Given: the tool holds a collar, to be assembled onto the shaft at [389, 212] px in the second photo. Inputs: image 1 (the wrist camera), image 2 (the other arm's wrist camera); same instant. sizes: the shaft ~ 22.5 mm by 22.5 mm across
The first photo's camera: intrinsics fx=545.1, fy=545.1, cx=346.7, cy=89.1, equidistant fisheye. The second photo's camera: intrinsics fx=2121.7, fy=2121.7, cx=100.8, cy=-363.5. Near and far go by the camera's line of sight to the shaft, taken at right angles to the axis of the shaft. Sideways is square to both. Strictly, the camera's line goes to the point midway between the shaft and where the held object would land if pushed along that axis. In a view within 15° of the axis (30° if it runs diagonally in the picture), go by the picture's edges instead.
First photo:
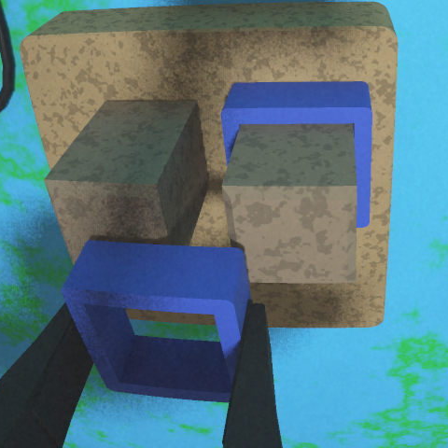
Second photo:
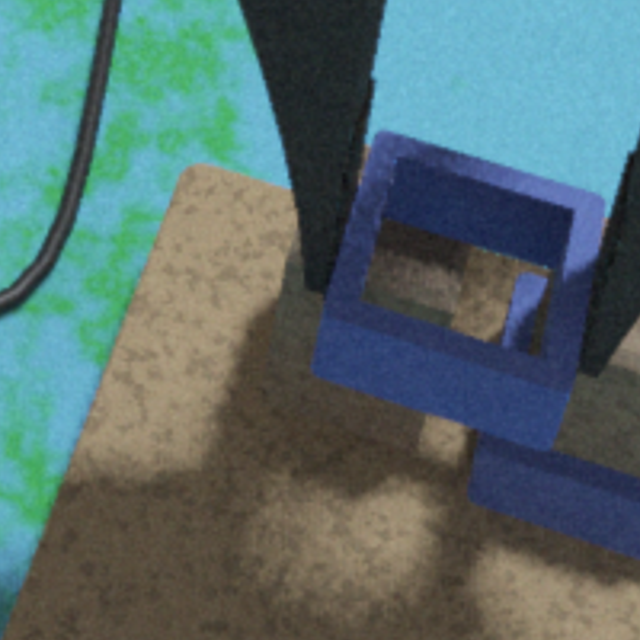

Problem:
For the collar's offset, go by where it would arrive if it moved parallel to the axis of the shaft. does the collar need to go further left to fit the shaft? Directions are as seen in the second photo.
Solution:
yes
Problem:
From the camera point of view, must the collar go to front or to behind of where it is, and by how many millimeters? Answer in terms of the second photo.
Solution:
To behind, 14 mm
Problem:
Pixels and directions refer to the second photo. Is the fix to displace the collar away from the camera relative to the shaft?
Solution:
Yes
